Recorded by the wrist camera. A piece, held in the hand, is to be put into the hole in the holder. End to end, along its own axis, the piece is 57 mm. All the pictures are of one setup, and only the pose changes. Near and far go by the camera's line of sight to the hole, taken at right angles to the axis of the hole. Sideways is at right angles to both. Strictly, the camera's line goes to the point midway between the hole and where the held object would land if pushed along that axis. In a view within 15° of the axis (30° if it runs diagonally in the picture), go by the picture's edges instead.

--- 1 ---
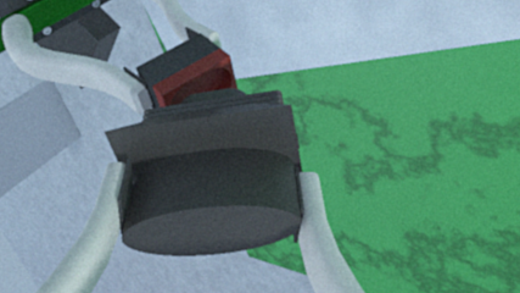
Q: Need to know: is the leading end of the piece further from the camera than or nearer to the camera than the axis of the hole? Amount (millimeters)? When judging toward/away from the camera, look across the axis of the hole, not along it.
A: 0 mm
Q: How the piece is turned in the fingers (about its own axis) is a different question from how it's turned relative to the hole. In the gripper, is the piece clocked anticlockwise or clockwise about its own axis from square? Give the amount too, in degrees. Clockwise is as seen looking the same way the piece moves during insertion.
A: 14° anticlockwise
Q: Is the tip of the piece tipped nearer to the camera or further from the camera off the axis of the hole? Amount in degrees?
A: 18° further

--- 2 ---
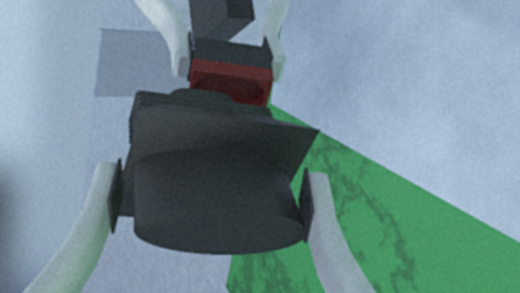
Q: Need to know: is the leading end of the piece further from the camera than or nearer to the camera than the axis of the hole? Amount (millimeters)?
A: 1 mm nearer
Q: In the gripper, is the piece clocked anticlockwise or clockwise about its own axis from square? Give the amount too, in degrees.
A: 15° clockwise
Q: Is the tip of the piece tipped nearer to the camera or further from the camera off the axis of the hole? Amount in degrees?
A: 1° nearer

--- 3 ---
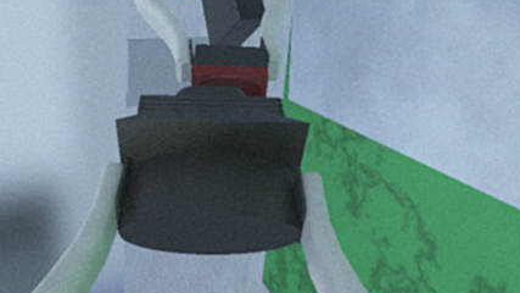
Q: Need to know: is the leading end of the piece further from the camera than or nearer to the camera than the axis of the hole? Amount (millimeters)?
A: 13 mm nearer
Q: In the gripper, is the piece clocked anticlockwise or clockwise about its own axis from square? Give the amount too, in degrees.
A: 0°
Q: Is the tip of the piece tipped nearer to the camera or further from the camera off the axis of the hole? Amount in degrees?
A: 4° nearer

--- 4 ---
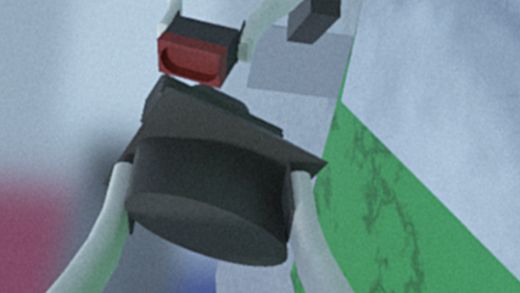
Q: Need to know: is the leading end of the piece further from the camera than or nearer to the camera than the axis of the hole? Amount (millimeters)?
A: 21 mm nearer
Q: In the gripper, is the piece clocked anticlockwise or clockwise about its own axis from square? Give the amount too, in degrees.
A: 28° clockwise
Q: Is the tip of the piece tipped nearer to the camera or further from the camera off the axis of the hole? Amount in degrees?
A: 11° further

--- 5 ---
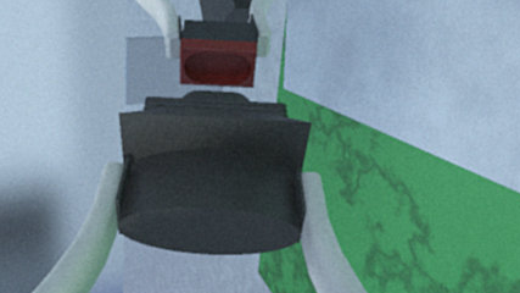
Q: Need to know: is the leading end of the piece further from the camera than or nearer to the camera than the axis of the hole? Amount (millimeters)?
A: 0 mm
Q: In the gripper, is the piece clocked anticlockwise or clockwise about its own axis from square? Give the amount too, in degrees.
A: 0°
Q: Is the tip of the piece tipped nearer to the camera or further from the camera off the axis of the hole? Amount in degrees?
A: 0°

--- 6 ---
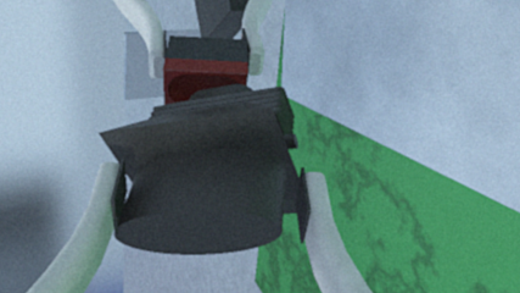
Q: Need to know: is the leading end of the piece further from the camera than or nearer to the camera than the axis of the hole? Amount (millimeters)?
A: 1 mm further
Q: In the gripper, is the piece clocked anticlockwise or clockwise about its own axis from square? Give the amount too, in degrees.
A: 23° anticlockwise
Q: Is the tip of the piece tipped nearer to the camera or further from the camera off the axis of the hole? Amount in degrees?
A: 3° nearer
